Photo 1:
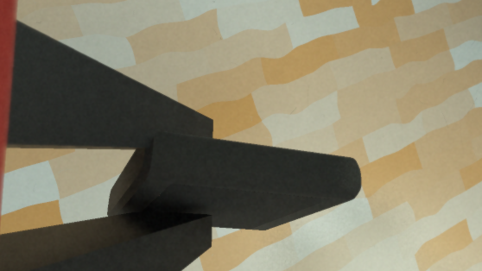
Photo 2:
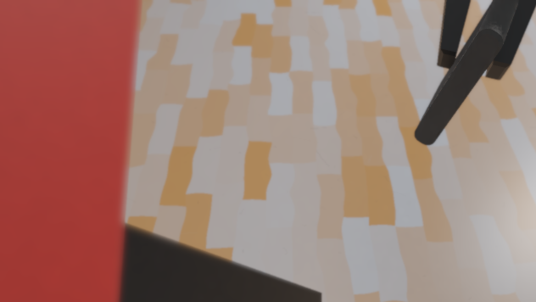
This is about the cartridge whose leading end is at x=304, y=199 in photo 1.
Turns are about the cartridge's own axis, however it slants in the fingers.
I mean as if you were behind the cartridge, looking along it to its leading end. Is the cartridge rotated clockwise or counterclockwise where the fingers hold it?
counterclockwise
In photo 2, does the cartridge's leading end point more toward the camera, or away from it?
toward
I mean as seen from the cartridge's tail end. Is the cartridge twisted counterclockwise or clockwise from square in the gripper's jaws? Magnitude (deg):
counterclockwise, 16°
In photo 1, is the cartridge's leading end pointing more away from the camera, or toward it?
away
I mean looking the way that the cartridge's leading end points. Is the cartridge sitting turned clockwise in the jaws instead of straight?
no
